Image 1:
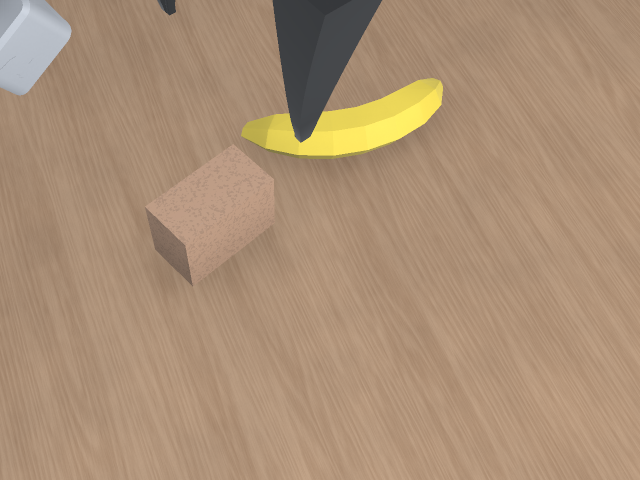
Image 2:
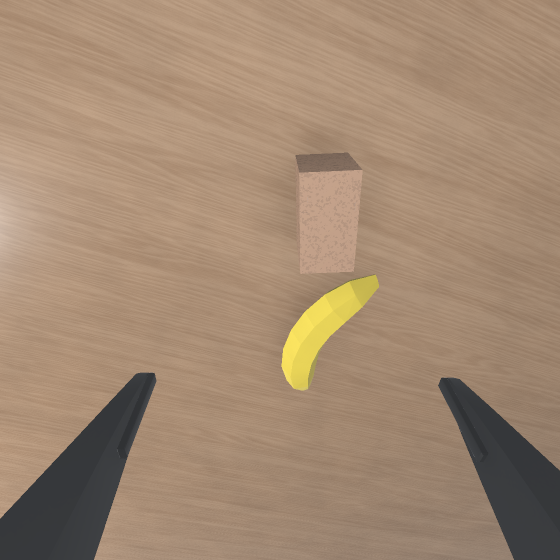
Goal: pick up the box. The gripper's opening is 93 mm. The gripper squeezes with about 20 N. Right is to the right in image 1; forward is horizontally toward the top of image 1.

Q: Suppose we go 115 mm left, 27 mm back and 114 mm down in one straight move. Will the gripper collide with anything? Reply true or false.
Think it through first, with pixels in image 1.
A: Path of the gripper's tip: [232, 71] to [29, 251]
Height above the table: 162 mm to 48 mm
Nothing is in the way.
Answer: false
